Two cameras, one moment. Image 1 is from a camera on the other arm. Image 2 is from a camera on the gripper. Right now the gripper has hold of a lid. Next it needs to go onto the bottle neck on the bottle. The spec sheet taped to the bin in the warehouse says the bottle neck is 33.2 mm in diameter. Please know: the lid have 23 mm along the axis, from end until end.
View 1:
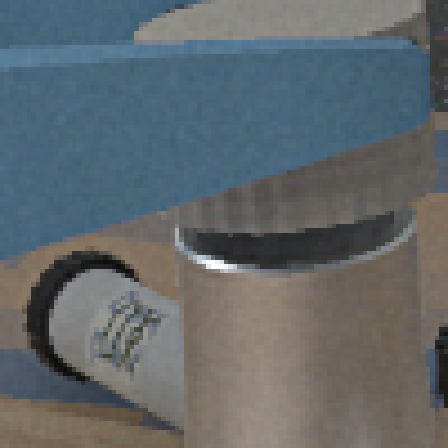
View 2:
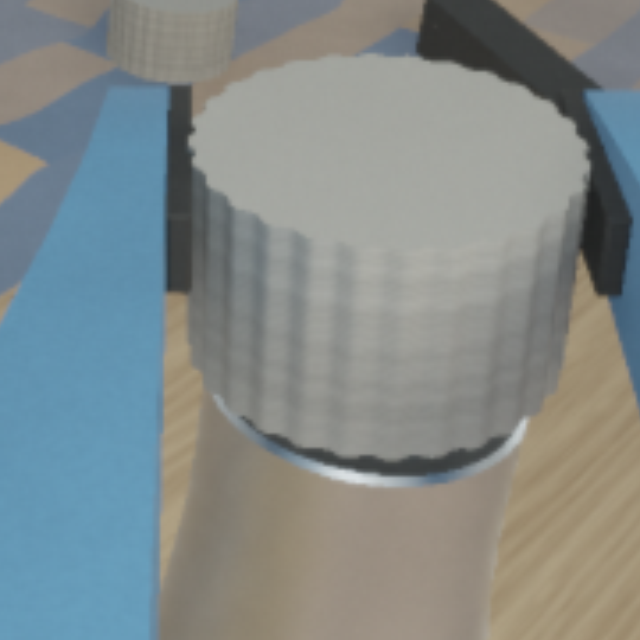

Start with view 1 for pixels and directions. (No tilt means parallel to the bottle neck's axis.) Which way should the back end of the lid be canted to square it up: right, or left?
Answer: It should be canted right.
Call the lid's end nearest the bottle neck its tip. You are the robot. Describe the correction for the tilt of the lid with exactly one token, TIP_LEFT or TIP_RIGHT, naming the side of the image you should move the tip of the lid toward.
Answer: TIP_LEFT
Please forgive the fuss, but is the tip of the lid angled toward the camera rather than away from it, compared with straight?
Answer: Yes
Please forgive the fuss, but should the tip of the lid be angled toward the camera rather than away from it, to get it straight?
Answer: No
